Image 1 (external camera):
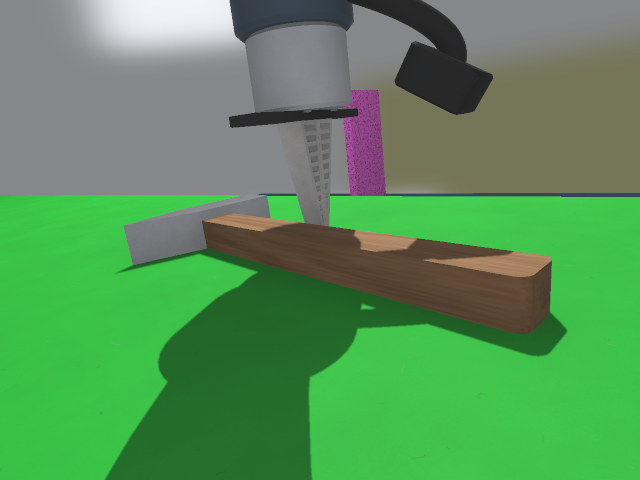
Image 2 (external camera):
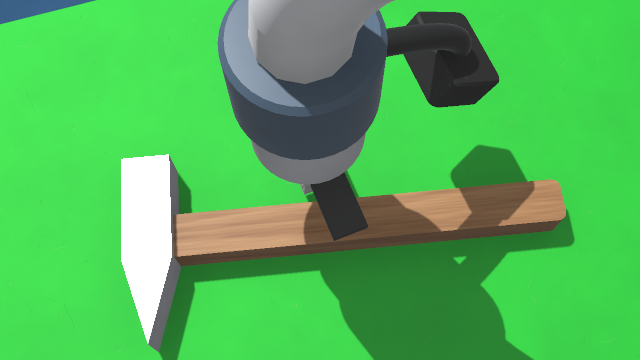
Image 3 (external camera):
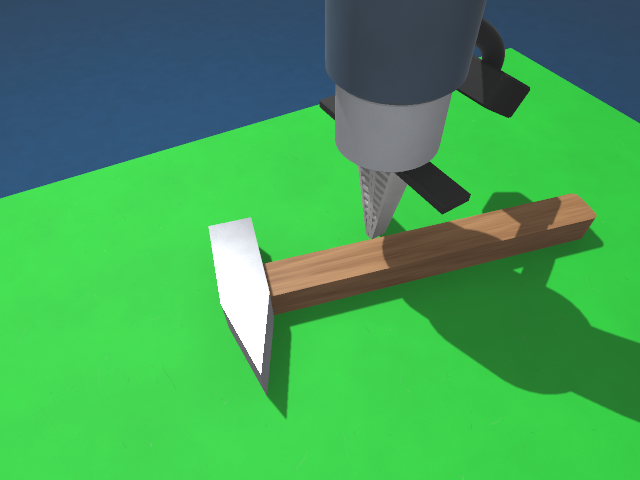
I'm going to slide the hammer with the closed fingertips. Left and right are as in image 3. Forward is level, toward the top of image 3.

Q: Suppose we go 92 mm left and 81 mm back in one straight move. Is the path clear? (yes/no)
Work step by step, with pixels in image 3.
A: Path of the gripper's tip: (375, 233) to (242, 329)
Height above the table: 9 mm to 9 mm
After 18 mm, a finger hits the hammer at (356, 242).
Answer: no
